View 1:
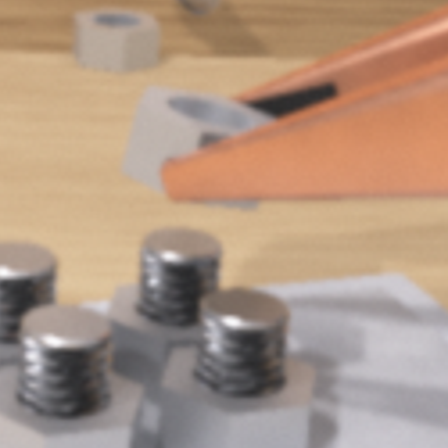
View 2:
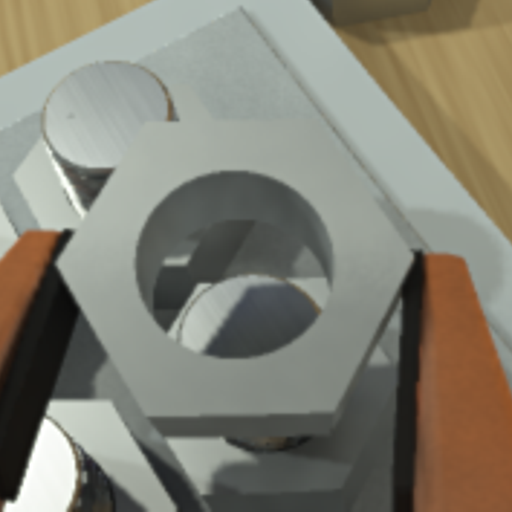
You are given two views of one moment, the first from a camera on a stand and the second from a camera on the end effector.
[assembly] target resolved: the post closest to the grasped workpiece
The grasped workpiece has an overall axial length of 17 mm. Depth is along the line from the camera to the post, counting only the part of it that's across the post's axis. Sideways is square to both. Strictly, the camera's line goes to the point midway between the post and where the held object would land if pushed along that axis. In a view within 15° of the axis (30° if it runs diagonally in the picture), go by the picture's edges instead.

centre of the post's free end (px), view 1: (181,241)
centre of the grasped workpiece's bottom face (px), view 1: (192,181)
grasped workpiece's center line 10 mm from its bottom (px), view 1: (203,140)
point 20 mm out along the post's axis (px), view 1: (187,161)
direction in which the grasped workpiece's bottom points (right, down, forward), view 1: [-0.21, 0.94, 0.25]
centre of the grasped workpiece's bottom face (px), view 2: (241,302)
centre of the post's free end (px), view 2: (251,339)
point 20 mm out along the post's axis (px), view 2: (231,274)
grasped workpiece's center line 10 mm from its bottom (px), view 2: (237,280)
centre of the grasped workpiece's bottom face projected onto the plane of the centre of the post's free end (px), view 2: (256,349)
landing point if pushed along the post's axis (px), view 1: (188,241)

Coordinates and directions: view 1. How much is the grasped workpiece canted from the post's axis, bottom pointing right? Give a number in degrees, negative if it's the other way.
-10

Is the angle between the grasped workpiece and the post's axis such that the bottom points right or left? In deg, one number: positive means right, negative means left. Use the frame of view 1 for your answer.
-10

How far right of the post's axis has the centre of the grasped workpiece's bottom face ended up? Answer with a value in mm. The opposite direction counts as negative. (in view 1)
1.5

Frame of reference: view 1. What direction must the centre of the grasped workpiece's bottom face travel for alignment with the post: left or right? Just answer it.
left

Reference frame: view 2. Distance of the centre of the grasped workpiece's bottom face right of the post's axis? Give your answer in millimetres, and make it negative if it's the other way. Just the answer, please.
0.2
